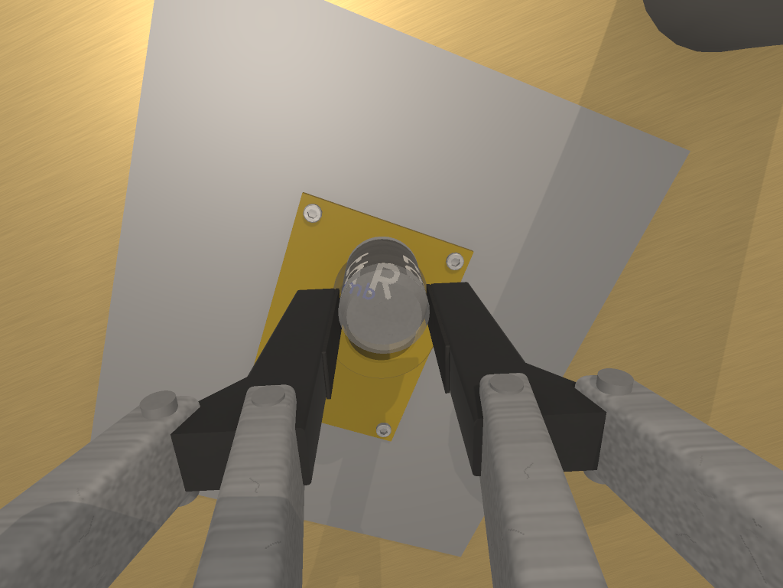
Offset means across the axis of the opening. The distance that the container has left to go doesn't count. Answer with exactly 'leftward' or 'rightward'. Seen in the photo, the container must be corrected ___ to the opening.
leftward

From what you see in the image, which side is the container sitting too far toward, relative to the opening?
The right

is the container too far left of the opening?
no

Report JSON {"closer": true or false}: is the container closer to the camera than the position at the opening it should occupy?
{"closer": true}

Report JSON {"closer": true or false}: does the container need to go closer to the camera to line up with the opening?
{"closer": false}
